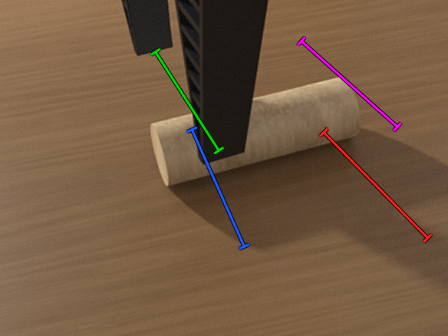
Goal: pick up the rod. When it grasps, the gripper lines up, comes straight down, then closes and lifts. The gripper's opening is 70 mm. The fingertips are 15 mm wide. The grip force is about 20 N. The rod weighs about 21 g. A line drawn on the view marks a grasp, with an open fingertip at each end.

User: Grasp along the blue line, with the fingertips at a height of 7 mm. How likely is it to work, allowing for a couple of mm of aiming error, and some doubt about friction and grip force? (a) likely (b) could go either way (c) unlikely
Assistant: a
